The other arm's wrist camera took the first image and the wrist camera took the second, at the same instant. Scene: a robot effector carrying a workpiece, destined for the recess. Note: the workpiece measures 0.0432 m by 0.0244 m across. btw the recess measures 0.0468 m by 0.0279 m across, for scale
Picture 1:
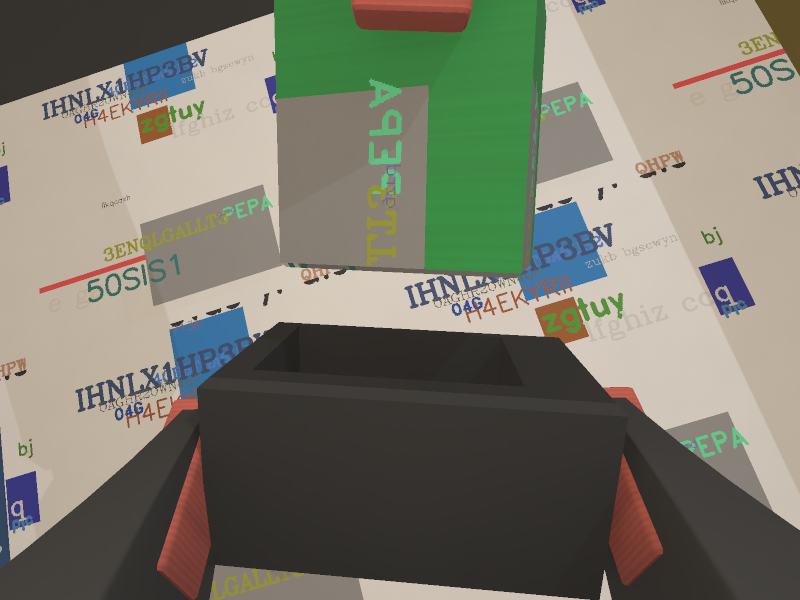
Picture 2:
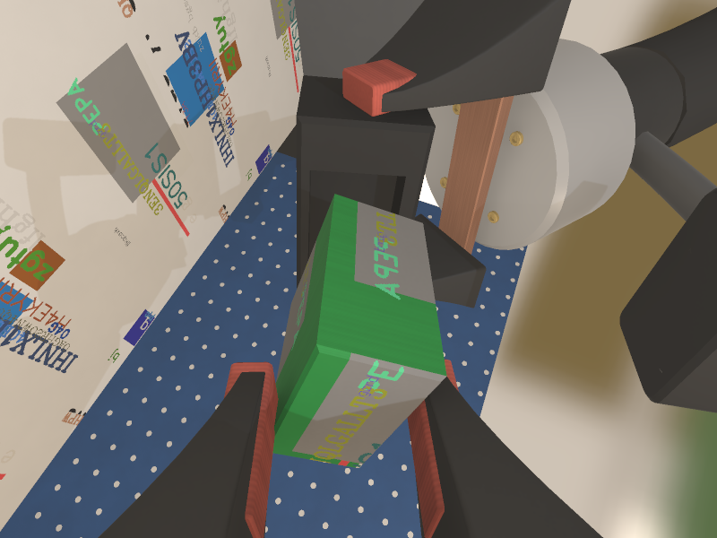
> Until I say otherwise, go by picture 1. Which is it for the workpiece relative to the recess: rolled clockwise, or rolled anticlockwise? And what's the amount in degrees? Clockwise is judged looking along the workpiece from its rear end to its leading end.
clockwise, 15°
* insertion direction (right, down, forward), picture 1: [-0.04, 0.97, 0.22]
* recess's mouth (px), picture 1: (393,351)
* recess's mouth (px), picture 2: (351,237)
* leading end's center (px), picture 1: (411,267)
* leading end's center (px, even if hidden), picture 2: (351,265)
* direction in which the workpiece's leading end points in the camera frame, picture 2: [0.02, -0.68, 0.74]
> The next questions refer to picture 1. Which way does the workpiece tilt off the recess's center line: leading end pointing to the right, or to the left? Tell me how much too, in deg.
right, 1°
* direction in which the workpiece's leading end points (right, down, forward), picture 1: [-0.02, 0.99, 0.15]
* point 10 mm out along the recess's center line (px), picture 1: (394,302)
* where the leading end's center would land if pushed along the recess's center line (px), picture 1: (408,350)
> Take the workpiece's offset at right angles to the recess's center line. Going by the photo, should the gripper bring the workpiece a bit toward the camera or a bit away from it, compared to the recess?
A bit toward the camera, 1 mm.
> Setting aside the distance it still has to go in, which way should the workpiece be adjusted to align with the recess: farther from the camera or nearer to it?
Nearer
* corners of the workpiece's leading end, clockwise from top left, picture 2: (337,195), (418,222), (361,318), (294,300)
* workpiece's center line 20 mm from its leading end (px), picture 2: (348,317)
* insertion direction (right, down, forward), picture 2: [-0.05, -0.66, 0.75]
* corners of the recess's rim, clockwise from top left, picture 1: (252,369), (298,326), (501,337), (524,386)
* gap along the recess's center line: 17 mm
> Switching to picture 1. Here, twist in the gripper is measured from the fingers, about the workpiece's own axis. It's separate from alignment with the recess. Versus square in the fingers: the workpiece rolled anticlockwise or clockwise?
clockwise
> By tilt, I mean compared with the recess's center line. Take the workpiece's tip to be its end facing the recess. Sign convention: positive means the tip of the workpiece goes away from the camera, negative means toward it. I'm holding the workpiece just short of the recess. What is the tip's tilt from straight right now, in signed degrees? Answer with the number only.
-4
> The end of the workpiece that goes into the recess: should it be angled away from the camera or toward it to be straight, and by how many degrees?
Away from the camera, 4°
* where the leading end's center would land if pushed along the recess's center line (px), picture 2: (349,230)
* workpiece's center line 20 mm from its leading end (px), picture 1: (414,160)
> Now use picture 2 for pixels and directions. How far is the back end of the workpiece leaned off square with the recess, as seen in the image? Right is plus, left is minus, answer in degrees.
-4°
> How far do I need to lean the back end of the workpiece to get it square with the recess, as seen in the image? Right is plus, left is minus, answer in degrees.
4°
